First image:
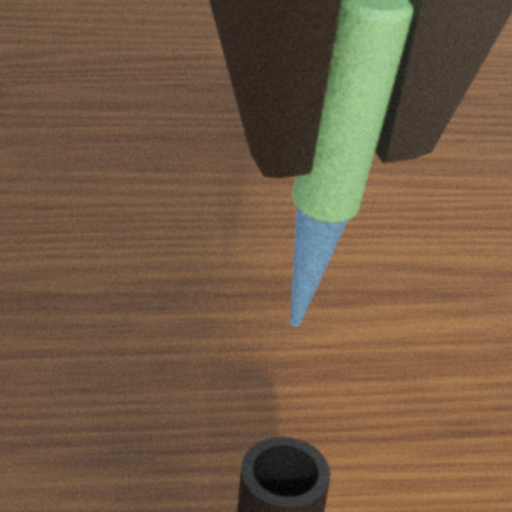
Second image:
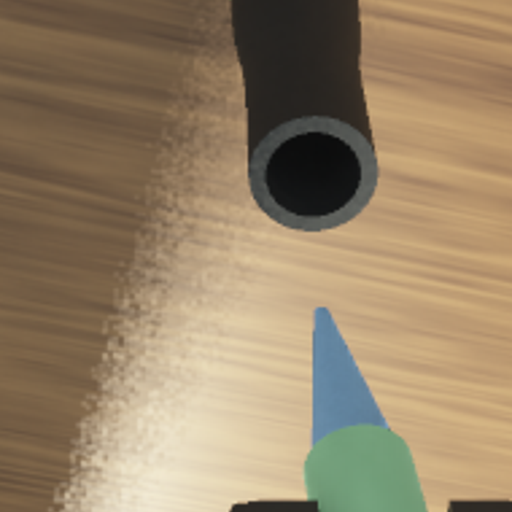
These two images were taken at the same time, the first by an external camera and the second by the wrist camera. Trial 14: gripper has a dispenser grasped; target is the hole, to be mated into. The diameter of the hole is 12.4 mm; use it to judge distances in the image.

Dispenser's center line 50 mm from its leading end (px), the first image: [359, 66]
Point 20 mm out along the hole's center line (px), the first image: [295, 396]
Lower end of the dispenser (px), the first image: [295, 323]

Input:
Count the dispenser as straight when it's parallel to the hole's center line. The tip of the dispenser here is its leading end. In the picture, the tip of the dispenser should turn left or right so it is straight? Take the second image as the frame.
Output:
right

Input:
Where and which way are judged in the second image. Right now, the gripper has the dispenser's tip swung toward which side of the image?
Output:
Left
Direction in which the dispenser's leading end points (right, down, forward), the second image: [-0.08, -0.55, 0.83]
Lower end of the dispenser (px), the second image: [321, 313]
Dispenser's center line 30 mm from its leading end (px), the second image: [364, 495]
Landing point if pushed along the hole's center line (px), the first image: [277, 464]
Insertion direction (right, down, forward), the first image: [-0.05, 0.80, 0.60]
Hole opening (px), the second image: [313, 175]

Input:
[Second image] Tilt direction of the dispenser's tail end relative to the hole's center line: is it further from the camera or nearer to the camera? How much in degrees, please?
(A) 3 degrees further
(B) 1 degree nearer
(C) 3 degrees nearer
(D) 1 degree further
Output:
A
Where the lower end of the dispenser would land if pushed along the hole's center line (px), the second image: [305, 162]
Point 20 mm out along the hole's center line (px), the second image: [322, 253]

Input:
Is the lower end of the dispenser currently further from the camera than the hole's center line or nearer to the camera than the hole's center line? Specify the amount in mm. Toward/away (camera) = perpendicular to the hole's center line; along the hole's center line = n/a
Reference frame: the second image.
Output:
Nearer, 2.0 mm

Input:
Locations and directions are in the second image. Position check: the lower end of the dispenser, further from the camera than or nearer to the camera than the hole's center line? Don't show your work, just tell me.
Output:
Nearer
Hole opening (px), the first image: [285, 470]

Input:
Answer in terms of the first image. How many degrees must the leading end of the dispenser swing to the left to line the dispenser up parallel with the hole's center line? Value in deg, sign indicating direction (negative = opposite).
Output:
-5

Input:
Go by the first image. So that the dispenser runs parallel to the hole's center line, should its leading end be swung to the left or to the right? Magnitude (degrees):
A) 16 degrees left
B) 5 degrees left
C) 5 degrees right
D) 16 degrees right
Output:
C
